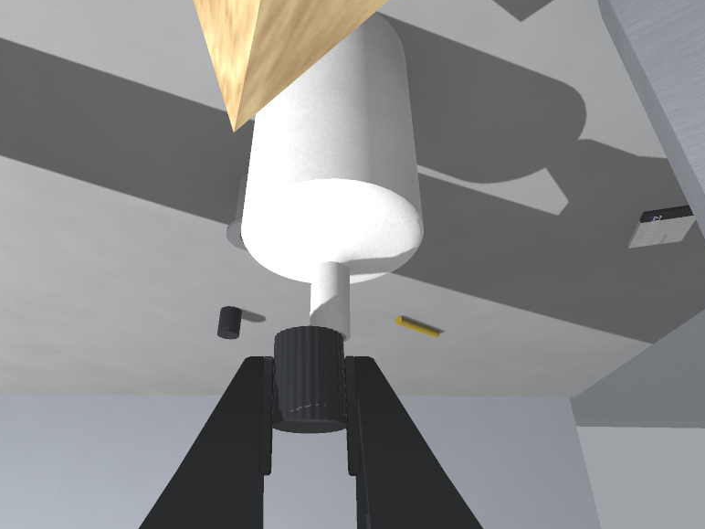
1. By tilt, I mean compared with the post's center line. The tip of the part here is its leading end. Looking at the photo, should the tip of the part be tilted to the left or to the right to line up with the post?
To the right.
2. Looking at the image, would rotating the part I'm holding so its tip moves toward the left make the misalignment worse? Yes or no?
Yes
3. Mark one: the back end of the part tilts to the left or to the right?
right
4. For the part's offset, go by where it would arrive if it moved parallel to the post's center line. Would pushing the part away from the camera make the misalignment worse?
No
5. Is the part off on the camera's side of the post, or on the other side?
the camera's side
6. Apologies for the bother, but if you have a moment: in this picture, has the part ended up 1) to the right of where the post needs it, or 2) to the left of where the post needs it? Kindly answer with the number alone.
2
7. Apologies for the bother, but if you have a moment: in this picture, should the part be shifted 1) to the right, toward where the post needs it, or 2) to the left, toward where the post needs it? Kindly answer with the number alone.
1
